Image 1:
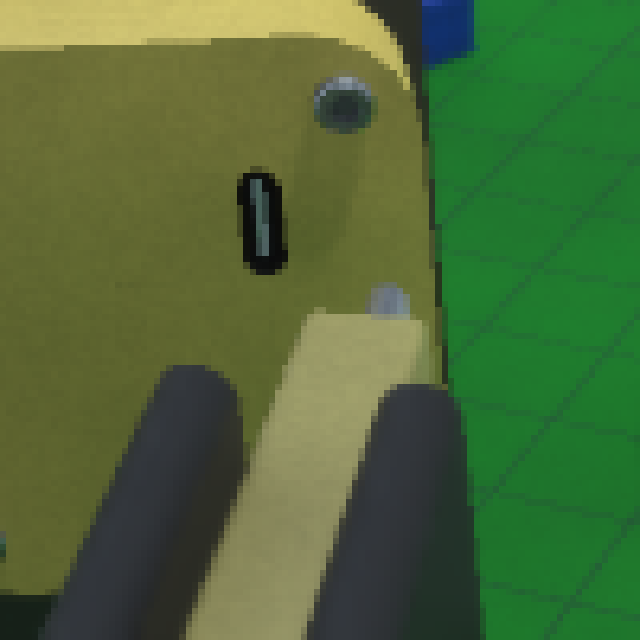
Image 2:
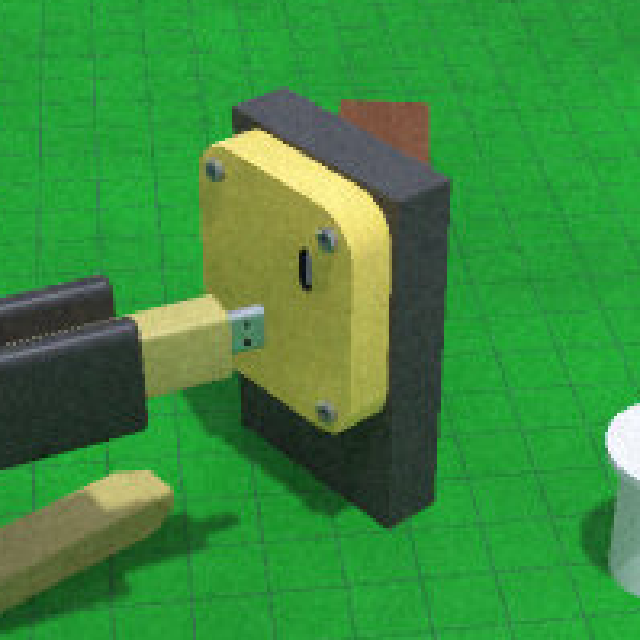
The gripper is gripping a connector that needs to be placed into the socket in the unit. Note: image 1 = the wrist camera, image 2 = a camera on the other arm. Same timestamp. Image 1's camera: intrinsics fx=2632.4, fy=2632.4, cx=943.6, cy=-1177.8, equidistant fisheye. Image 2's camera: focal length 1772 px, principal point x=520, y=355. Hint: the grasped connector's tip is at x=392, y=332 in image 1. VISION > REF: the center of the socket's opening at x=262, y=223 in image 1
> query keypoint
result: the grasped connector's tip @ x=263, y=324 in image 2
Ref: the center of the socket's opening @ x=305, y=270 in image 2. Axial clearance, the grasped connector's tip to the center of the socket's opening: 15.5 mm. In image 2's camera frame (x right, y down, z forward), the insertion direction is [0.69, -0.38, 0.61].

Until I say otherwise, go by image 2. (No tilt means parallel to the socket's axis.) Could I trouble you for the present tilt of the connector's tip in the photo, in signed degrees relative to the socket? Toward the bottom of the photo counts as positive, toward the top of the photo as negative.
+10°
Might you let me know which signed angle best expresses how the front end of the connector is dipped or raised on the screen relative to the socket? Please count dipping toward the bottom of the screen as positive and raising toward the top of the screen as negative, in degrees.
+10°
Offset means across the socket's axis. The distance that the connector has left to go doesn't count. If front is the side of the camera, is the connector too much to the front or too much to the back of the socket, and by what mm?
Too much to the front, 5.1 mm.
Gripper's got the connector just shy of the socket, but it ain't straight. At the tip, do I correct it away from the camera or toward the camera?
Away
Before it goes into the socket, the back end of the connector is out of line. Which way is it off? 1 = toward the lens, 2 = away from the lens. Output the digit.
2
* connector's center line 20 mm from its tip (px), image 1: x=337, y=503
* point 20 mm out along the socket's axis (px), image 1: x=286, y=366
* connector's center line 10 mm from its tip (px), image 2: x=206, y=339
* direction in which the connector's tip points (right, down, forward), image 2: [0.87, -0.25, 0.42]
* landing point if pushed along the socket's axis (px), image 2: x=333, y=291
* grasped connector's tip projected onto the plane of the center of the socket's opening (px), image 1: x=365, y=224
